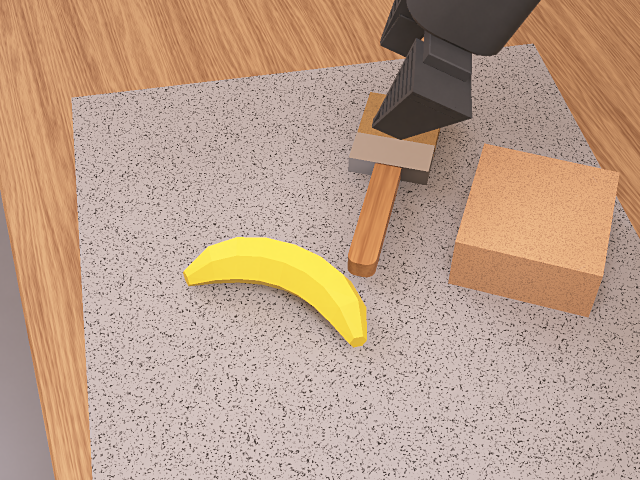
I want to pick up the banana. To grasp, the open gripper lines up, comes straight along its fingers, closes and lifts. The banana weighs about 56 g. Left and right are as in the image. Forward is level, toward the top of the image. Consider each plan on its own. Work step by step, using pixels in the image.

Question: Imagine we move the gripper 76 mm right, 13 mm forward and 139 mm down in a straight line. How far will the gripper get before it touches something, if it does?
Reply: Path of the gripper's tip: (390, 87) to (499, 251)
Height above the table: 161 mm to 22 mm
After 136 mm, a finger hits the box at (496, 197).
Answer: About 136 mm

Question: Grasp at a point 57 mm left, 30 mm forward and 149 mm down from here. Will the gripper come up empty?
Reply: Open fingertips: (275, 273) and (287, 207)
Their height above the table: 12 mm
Way in: a finger hits the banana at (300, 263).
Answer: Yes.
